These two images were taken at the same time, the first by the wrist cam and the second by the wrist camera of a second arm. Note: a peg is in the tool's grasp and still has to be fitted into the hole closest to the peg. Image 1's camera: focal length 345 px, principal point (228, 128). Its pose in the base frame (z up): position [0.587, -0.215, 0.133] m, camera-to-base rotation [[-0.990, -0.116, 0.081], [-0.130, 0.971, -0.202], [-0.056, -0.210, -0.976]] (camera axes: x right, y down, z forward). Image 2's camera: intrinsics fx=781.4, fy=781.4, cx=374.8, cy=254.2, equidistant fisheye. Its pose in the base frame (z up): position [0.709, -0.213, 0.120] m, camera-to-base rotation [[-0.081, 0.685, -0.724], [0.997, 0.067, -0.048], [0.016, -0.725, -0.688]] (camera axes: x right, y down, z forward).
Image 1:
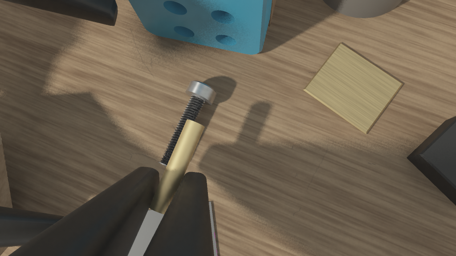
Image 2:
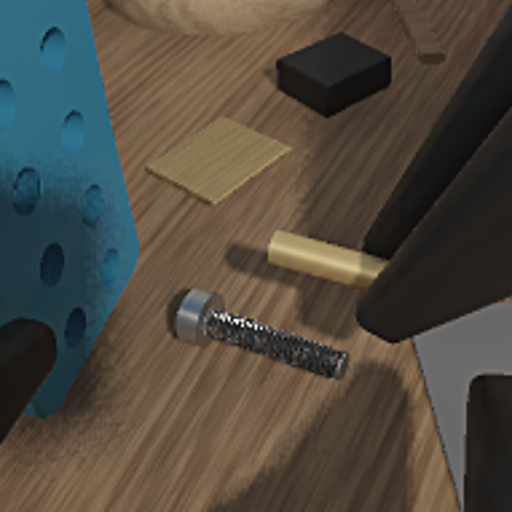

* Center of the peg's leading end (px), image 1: (195, 123)
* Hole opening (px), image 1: (222, 17)
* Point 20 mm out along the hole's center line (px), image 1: (208, 71)
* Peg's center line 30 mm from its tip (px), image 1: (158, 209)
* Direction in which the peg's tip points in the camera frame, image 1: [0.38, -0.91, 0.15]
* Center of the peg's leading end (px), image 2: (275, 246)
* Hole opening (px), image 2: (92, 205)
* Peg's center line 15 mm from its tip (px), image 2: (352, 268)
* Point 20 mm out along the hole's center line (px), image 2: (186, 218)
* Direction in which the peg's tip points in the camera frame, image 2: [-0.94, -0.26, 0.21]
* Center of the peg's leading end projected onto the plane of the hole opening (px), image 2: (95, 220)
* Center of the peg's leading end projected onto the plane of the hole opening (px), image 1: (223, 22)

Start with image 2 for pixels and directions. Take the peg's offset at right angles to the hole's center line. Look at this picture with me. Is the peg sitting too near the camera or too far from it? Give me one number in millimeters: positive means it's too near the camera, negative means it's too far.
-2.3 mm

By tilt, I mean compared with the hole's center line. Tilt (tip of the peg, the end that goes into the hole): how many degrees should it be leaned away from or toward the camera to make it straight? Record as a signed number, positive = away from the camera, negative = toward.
-5.0°

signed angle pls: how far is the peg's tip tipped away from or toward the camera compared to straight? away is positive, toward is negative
+5.0°

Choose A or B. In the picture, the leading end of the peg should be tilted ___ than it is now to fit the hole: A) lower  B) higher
A

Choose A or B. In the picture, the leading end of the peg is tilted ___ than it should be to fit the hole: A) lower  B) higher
B

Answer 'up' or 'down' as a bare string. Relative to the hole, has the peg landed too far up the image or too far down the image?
down

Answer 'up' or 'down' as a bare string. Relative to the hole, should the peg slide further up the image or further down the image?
up

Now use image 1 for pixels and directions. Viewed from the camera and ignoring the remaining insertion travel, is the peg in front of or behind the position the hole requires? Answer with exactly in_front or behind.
behind

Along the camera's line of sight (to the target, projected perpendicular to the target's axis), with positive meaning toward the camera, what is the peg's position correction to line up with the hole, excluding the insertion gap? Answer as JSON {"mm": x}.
{"mm": 3.5}

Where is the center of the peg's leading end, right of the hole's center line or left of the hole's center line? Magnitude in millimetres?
Right, 0.5 mm

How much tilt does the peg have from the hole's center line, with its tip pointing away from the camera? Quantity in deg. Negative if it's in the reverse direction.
-3.2
